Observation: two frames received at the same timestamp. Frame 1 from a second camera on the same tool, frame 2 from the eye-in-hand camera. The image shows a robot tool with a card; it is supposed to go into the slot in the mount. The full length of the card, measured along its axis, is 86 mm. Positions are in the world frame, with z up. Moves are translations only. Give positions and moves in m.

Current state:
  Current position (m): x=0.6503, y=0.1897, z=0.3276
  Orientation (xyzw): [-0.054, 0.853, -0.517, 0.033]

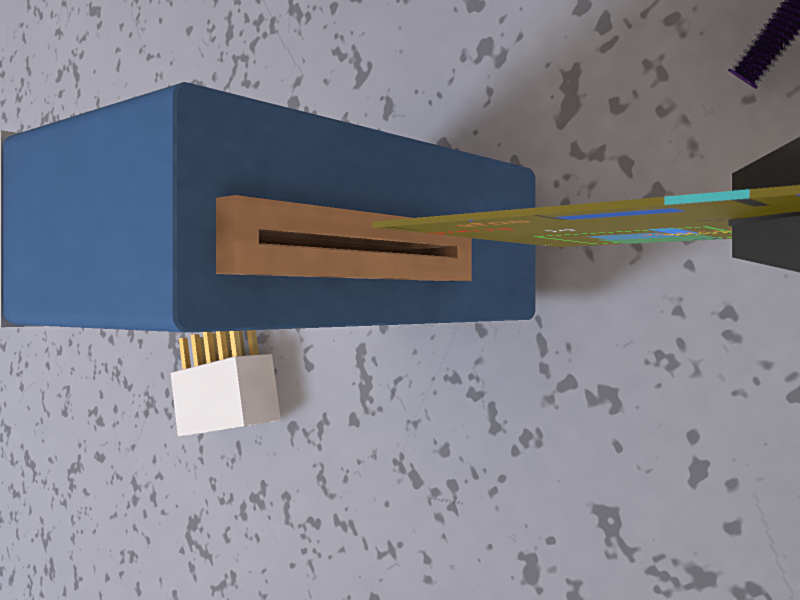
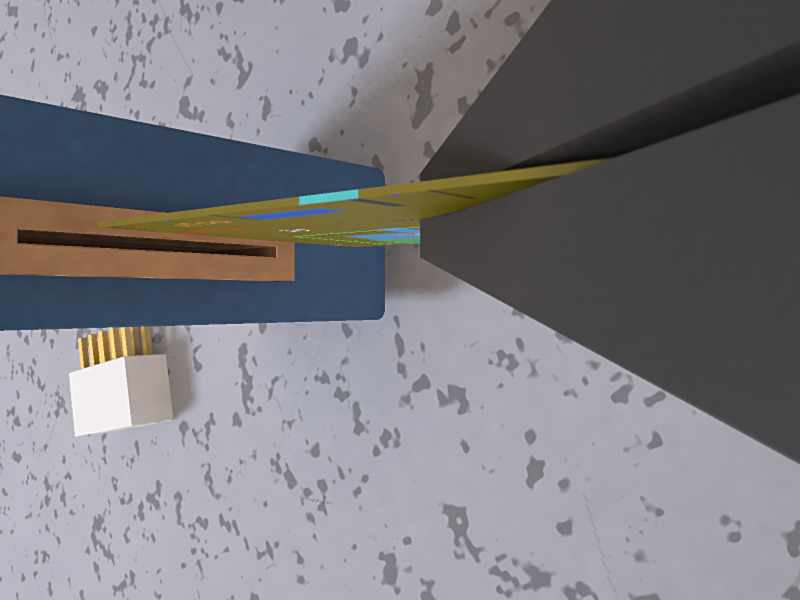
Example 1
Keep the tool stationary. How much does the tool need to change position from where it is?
x=0.0000, y=0.0000, z=0.0000
